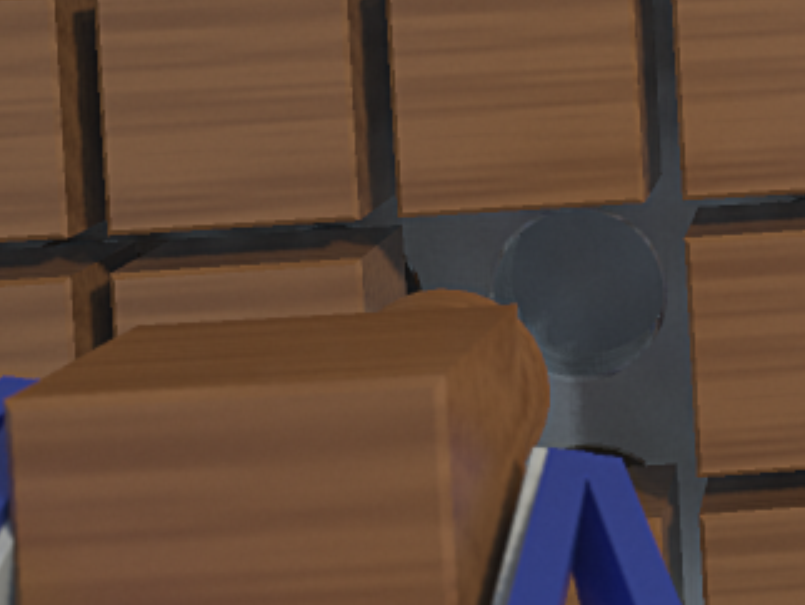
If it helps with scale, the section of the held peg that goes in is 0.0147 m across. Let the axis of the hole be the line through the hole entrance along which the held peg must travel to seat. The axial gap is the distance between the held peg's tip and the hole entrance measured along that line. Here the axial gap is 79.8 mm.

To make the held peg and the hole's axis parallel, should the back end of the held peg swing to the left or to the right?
Right

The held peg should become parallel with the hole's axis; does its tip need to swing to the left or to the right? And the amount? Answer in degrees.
Left, 3 degrees

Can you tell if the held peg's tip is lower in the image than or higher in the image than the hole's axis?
Higher

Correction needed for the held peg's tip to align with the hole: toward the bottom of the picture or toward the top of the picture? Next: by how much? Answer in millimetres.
Down, 8.3 mm

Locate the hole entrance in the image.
[577, 294]

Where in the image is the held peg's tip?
[449, 388]

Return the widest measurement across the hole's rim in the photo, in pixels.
170 px

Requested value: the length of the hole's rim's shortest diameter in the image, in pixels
165 px

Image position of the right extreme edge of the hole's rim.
[662, 293]

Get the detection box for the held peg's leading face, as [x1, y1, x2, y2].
[373, 312, 525, 463]

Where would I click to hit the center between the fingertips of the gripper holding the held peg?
[313, 463]

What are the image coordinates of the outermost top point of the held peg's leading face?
[449, 312]

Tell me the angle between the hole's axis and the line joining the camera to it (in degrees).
12 degrees

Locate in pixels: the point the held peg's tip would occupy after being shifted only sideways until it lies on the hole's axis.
[441, 506]

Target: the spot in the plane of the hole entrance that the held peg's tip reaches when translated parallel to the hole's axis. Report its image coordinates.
[583, 214]
